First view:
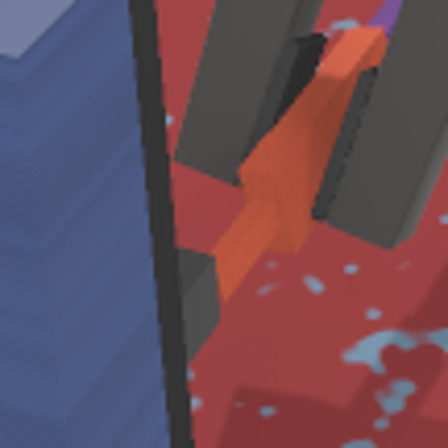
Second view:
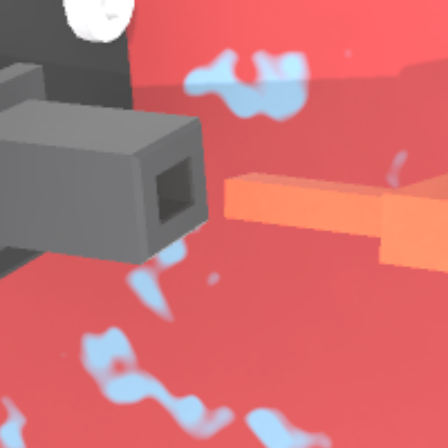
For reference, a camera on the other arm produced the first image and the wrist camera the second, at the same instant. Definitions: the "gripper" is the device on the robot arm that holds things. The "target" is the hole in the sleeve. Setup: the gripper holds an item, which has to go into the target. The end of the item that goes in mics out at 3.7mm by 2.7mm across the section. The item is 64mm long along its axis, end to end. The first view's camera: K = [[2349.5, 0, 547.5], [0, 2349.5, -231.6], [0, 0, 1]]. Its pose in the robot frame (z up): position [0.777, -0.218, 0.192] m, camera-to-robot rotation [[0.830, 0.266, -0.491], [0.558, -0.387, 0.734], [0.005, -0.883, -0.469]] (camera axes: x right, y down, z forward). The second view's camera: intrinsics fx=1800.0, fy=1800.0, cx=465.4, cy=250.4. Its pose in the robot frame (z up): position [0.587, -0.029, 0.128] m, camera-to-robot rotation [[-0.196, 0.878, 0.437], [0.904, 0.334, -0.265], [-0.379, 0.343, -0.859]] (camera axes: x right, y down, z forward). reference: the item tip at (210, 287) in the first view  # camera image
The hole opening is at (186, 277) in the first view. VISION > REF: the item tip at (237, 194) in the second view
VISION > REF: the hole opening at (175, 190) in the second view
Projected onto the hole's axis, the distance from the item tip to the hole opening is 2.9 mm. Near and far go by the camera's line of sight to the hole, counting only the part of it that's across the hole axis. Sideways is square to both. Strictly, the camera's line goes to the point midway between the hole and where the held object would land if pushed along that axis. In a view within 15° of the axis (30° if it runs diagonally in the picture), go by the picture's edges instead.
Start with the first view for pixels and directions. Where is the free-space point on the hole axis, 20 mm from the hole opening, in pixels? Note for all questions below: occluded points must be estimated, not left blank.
(272, 166)
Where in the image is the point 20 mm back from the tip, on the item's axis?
(293, 176)
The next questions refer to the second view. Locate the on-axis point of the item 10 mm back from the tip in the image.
(369, 210)
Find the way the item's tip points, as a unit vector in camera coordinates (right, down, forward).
[-0.93, -0.12, 0.36]
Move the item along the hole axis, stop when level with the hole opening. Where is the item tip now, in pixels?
(200, 190)
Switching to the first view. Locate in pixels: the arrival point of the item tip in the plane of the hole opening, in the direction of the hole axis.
(197, 304)
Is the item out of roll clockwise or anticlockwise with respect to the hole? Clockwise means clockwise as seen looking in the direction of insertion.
clockwise
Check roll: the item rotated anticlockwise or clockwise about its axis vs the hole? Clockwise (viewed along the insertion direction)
clockwise
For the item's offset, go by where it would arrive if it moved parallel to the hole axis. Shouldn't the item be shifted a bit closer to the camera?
Yes
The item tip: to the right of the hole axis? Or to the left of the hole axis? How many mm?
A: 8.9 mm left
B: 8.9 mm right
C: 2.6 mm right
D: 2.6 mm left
C
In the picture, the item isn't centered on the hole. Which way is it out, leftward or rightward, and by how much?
Rightward, 2.6 mm
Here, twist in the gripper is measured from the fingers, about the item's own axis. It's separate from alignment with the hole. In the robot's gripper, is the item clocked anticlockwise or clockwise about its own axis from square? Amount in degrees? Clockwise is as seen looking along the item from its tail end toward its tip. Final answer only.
22° clockwise
